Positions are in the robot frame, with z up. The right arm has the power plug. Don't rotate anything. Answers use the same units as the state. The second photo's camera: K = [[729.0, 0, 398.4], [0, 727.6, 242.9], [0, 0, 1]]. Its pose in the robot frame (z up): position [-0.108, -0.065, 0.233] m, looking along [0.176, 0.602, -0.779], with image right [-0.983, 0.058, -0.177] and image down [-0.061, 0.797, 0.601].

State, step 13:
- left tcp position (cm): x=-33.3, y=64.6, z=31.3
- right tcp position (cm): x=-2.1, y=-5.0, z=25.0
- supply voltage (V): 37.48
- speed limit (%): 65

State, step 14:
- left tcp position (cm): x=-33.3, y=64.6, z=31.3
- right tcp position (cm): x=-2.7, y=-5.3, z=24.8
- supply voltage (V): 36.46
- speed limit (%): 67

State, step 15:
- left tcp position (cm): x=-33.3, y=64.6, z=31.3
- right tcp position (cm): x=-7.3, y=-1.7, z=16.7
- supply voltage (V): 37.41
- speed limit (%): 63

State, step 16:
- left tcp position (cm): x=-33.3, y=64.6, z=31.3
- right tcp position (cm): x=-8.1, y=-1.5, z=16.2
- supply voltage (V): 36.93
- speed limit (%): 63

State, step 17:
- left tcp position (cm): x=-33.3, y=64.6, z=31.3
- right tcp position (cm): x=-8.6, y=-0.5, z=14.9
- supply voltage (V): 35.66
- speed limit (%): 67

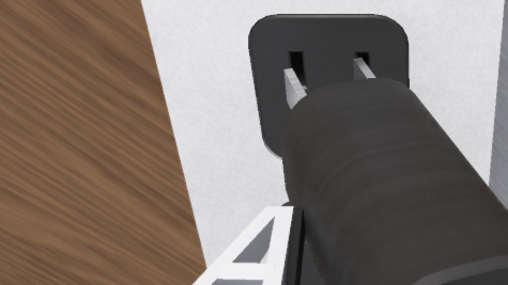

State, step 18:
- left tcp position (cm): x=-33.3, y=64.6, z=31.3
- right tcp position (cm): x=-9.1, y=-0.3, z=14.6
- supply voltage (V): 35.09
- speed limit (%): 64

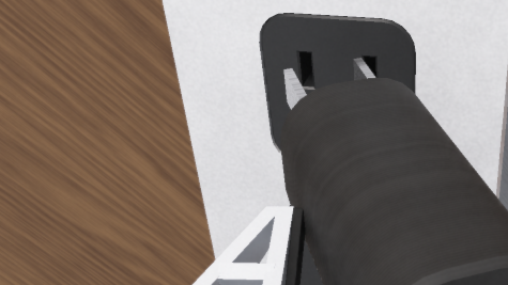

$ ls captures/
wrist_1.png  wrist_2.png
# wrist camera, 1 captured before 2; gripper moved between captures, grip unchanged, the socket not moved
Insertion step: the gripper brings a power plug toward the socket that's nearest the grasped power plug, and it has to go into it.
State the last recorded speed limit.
64%
